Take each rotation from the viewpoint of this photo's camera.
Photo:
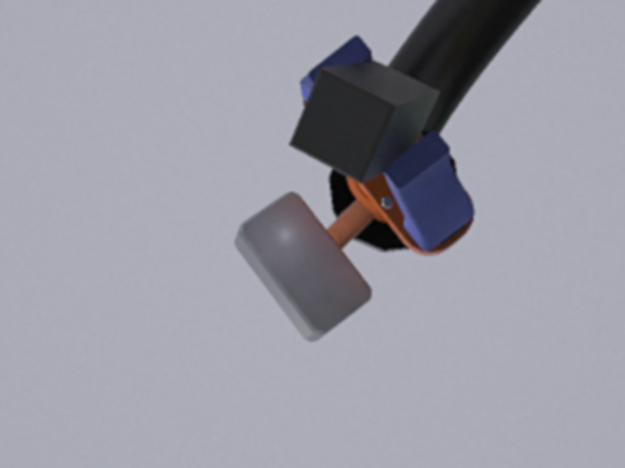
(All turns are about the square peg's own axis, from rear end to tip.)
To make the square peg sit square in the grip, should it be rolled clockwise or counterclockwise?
Clockwise

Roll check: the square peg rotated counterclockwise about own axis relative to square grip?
Yes
